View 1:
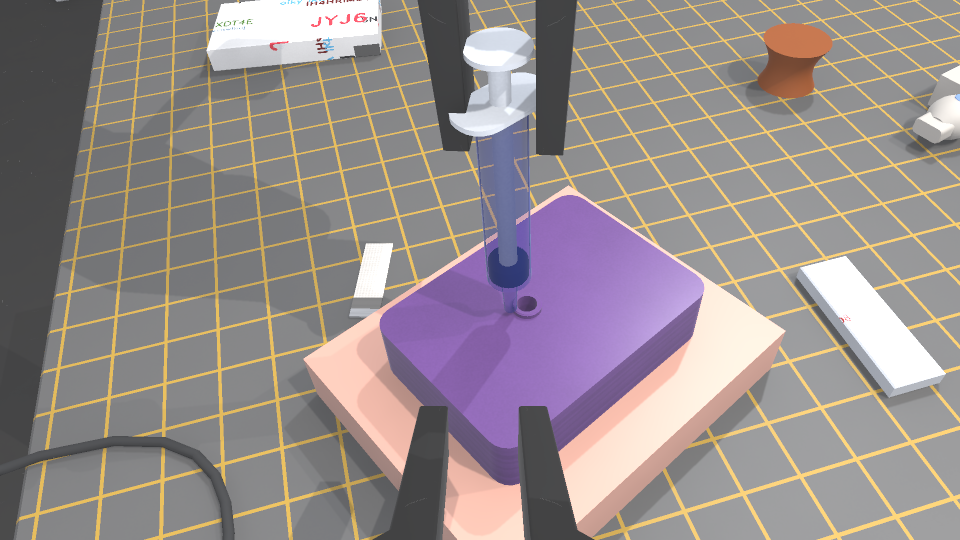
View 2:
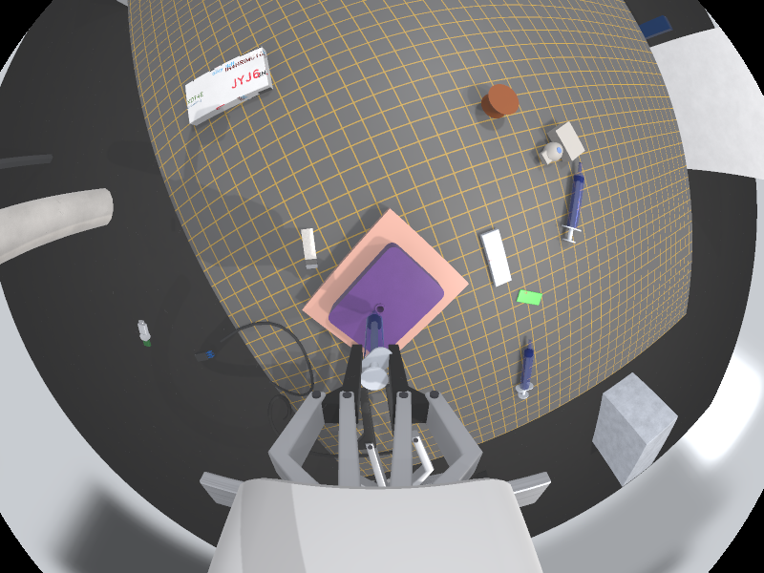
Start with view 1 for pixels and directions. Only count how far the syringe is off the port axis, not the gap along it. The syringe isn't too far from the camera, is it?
No, it isn't.
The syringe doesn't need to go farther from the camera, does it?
Yes, it does.
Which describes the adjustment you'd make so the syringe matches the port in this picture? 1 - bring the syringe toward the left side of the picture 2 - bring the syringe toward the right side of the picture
2
